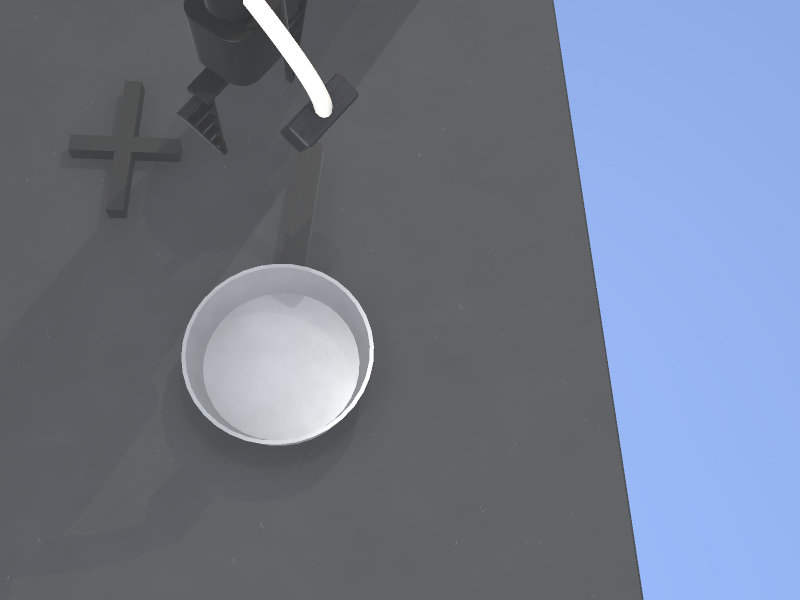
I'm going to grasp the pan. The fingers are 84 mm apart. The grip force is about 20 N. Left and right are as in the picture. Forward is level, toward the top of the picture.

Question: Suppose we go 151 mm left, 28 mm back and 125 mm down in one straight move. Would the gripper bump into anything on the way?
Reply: No
